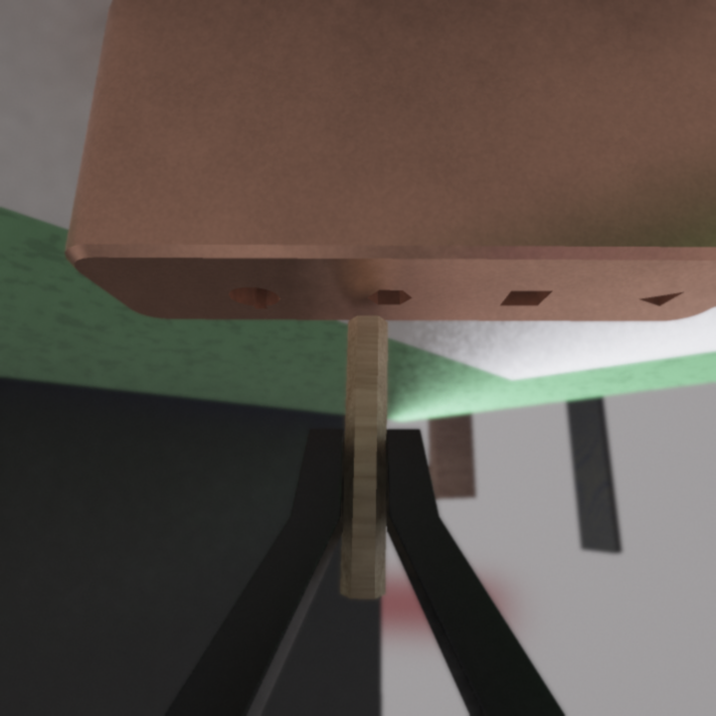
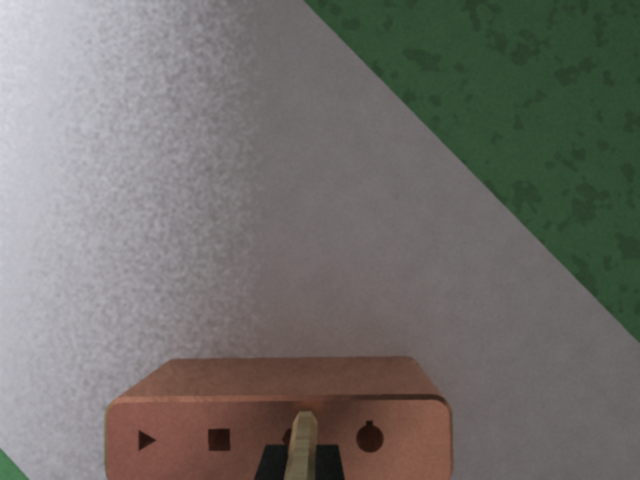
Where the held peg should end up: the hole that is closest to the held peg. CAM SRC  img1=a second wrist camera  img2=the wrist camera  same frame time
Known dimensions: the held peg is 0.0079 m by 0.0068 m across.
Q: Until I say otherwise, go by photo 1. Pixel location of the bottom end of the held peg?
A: (368, 321)
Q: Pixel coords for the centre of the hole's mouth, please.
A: (389, 297)
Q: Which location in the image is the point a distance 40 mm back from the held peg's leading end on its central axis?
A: (363, 535)
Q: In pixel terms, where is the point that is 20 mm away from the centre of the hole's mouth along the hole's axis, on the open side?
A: (390, 404)
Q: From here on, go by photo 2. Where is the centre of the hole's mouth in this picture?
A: (294, 439)
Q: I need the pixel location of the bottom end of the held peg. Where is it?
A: (305, 422)
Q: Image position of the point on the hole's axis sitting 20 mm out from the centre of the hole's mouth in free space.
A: (288, 471)
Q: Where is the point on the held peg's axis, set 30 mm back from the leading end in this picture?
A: (300, 470)
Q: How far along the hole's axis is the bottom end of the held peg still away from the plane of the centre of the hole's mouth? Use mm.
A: 2.4 mm
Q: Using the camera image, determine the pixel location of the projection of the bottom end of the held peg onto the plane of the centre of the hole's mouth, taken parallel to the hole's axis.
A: (305, 419)
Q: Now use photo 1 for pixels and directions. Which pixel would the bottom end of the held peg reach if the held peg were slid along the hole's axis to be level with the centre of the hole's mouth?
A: (368, 310)
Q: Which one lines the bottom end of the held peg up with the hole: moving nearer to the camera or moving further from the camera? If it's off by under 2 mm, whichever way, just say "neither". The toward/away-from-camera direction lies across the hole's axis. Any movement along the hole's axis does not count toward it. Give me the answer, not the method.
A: nearer
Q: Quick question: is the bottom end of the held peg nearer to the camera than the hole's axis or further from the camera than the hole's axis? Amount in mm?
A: further, 6.5 mm
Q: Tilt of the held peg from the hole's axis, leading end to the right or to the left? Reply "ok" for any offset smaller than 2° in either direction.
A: ok
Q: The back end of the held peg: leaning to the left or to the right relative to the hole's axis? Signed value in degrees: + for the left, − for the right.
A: 1
